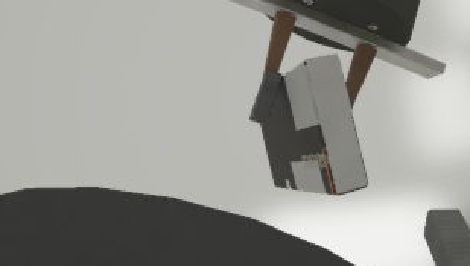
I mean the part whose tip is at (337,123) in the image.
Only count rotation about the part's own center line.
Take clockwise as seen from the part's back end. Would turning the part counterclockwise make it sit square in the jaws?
Yes
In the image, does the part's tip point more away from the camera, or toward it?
Toward
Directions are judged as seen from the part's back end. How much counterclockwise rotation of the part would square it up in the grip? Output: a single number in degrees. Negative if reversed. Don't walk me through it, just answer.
30.9
